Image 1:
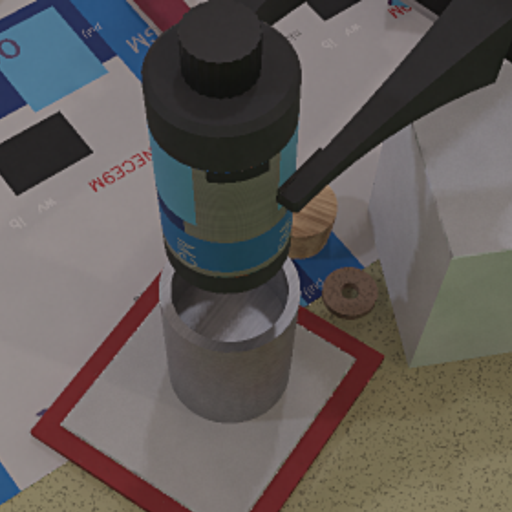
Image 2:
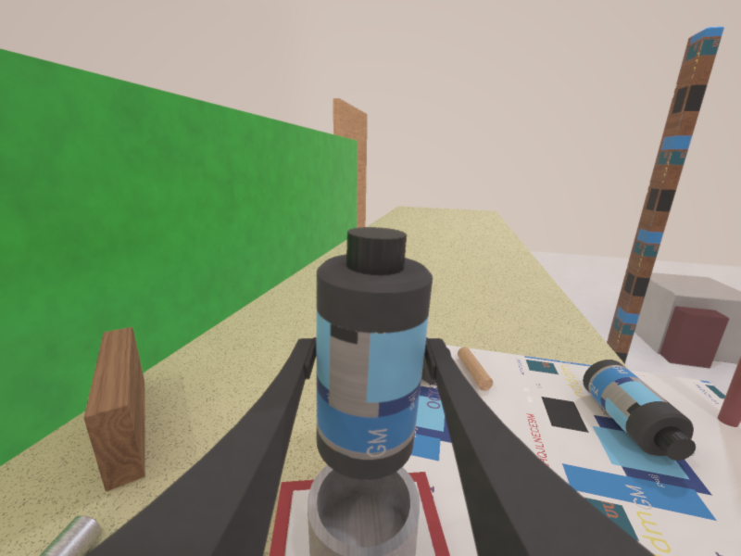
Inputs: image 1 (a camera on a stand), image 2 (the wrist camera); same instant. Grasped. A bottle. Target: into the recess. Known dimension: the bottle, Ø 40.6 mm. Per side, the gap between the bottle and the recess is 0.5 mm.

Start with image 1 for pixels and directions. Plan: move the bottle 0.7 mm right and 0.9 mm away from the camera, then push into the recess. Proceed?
Yes. It's already straight, so go ahead.
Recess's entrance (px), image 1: x=229, y=288
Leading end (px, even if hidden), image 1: x=227, y=242
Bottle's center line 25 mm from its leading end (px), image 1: x=225, y=195
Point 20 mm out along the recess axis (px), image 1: x=229, y=258
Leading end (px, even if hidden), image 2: x=364, y=440
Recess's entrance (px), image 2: x=363, y=497
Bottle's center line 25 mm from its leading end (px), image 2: x=367, y=390
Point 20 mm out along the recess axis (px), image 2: x=364, y=462
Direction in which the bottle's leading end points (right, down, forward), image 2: [-0.05, 0.95, 0.31]
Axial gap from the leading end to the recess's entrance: 30.7 mm
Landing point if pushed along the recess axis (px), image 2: x=363, y=494
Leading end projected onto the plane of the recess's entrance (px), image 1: x=227, y=291
